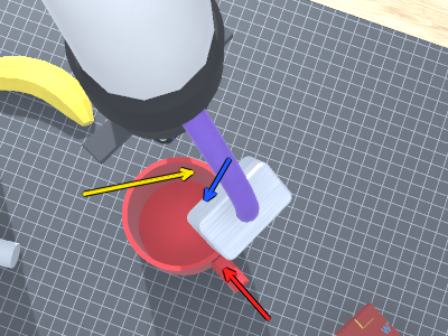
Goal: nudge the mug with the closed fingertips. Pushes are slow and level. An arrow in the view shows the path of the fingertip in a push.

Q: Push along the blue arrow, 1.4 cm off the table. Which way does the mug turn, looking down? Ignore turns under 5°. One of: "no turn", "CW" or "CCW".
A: no turn
